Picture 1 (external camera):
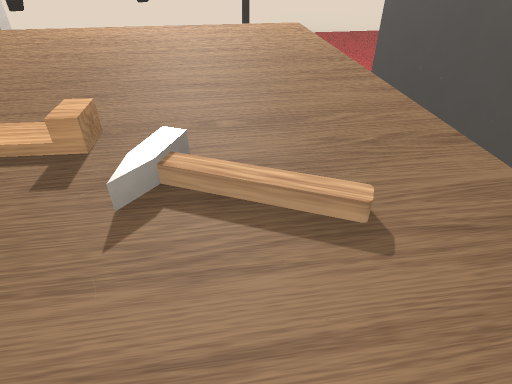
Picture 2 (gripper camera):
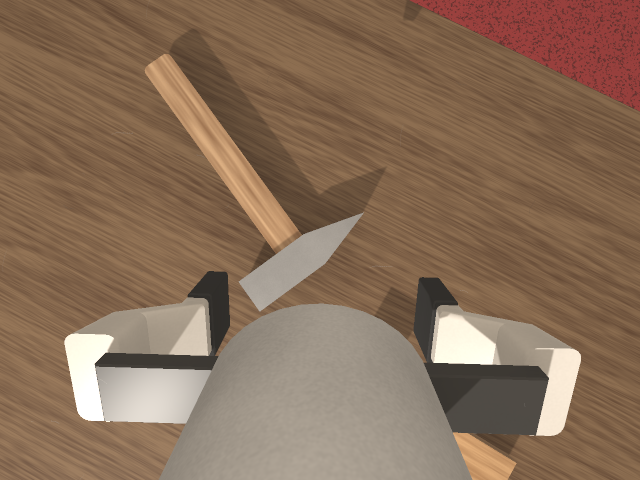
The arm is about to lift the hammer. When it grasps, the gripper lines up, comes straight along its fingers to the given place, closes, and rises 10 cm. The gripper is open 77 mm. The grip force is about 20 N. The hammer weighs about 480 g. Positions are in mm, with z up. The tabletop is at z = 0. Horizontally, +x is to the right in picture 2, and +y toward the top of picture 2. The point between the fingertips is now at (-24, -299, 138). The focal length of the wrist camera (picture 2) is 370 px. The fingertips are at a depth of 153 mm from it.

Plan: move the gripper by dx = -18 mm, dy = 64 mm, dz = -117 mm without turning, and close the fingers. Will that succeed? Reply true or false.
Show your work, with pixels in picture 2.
Open fingertips: (246, 198) and (350, 201)
Their height above the table: 21 mm
Way in: a finger hits the hammer at (358, 220).
Answer: false
